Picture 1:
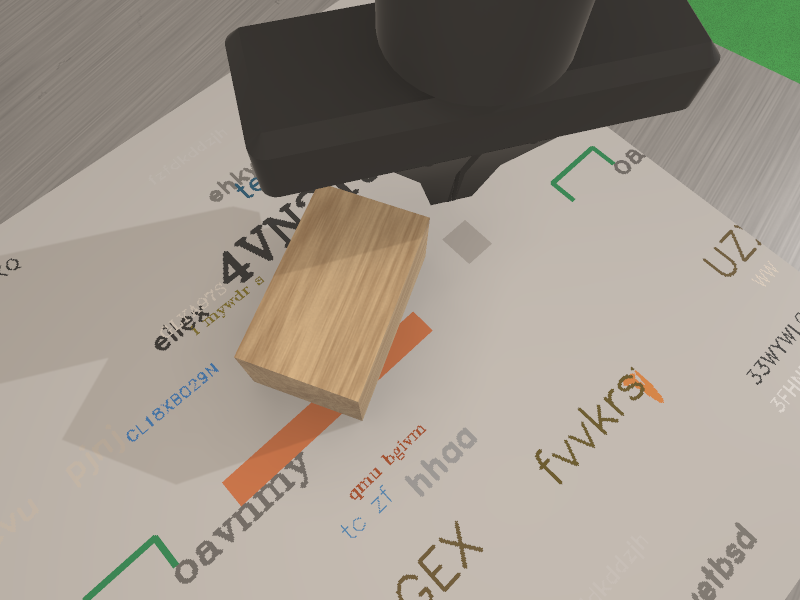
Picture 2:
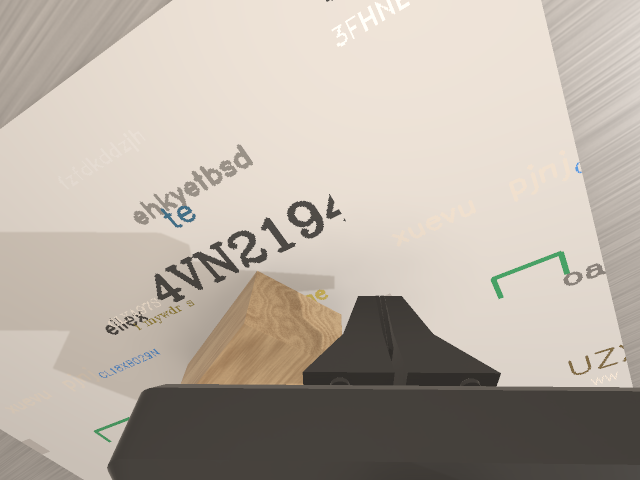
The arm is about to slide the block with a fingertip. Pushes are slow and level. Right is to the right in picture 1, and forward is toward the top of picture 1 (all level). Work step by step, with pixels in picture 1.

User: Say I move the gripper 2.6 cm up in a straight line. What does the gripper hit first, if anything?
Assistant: Path of the gripper's tip: (448, 194) to (455, 154)
Height above the table: 1.2 cm to 3.9 cm
Nothing is in the way.
Answer: Nothing
